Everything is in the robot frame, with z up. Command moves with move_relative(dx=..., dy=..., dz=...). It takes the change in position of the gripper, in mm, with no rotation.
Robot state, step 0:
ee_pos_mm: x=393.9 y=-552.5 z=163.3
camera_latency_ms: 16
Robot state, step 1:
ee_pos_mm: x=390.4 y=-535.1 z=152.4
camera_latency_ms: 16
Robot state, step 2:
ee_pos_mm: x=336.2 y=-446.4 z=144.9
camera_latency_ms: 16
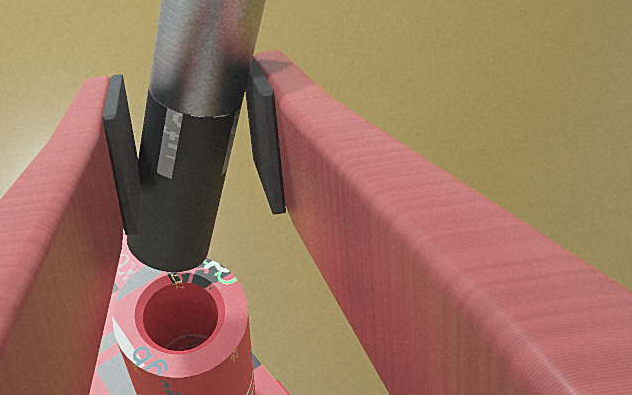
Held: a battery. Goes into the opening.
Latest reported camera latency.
16 ms

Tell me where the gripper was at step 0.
x=393.9 y=-552.5 z=163.3

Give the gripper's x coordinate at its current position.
336.2
